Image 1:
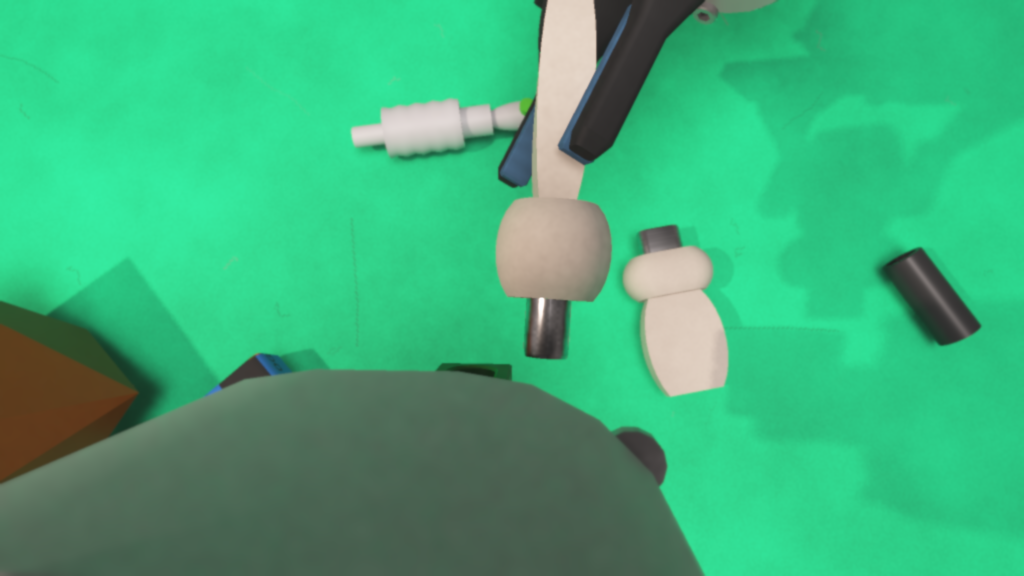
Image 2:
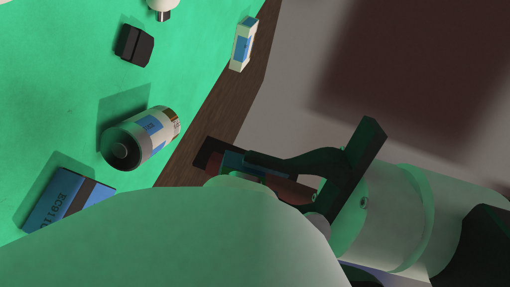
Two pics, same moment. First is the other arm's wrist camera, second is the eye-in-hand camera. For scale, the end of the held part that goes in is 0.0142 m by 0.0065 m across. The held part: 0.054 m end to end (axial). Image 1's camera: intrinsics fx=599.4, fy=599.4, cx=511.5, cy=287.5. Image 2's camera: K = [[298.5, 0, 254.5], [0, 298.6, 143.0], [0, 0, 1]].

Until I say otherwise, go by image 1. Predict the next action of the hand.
Tilt the held part's tail end 3 degrees to the left and 4 degrees nearer to the camera, pivoting on its tip. Roll it 2 degrees clockwise, as seen from its tail end. Shift the held part 12 mm to the left. Then guide it straight in.
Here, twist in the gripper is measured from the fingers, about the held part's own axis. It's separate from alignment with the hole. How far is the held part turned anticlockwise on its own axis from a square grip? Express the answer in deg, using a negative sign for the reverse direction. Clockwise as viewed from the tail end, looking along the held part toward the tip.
-18
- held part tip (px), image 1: (544, 354)
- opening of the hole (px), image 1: (469, 374)
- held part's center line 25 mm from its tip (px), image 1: (554, 193)
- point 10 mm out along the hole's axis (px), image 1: (469, 309)
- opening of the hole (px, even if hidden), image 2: (238, 196)
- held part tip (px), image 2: (244, 180)
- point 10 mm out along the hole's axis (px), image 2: (236, 213)
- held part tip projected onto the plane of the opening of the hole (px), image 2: (244, 175)
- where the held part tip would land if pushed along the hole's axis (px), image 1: (544, 374)
